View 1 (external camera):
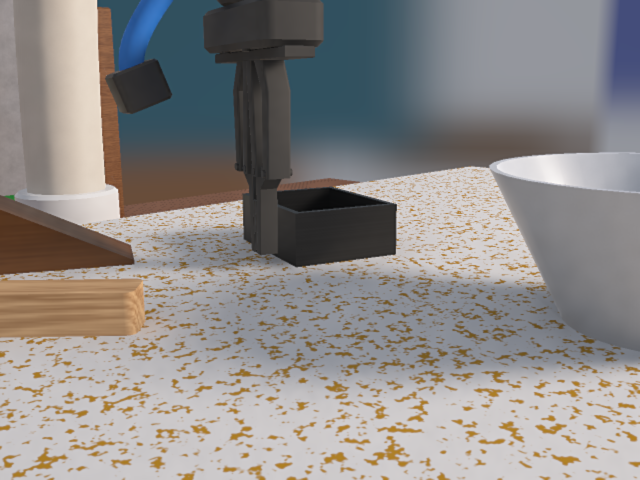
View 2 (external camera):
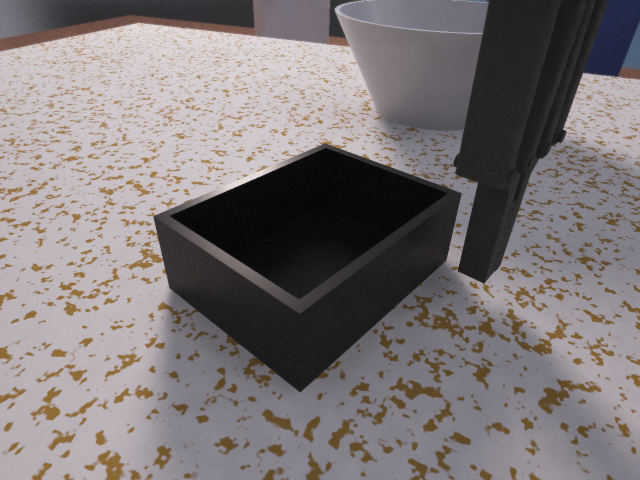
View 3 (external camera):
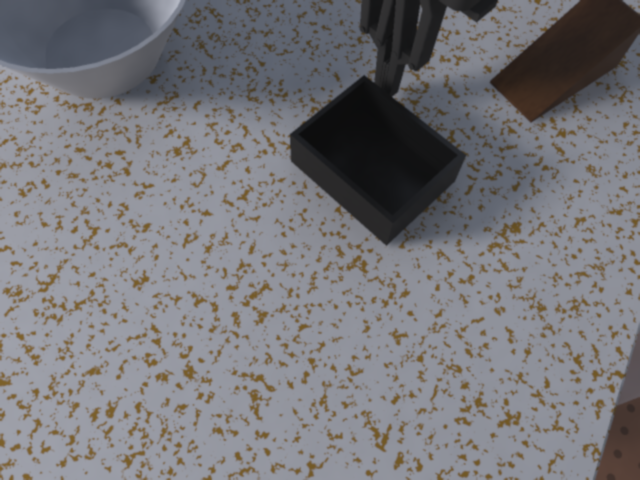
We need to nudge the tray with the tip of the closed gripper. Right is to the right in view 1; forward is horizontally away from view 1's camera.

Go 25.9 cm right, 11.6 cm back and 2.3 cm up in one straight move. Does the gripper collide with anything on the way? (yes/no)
yes
